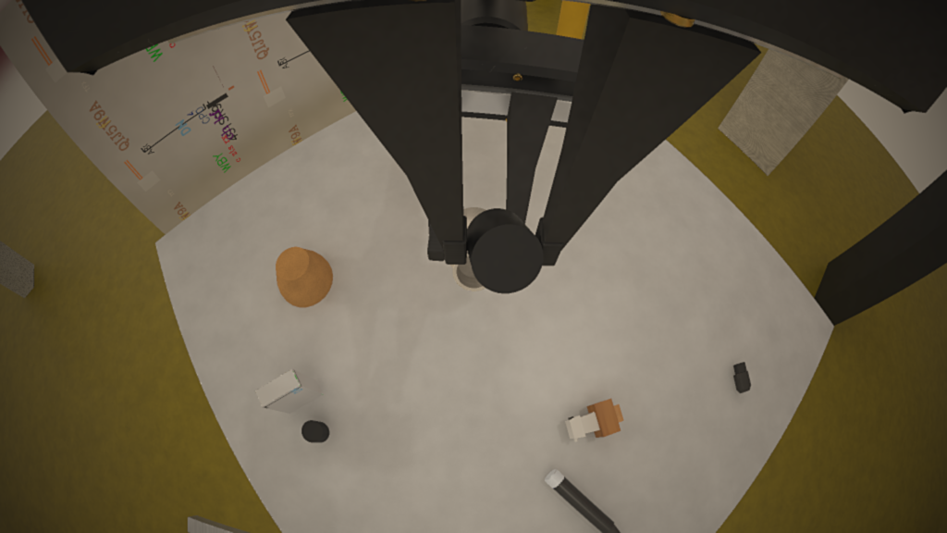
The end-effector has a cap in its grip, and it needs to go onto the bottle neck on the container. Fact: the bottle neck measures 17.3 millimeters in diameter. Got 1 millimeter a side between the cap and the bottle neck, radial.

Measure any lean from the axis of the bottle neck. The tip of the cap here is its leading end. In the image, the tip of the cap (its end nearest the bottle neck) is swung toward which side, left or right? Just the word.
left
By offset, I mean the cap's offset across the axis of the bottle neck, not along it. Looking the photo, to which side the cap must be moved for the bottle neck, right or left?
Left
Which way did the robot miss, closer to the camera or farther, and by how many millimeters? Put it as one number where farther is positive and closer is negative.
-14 mm
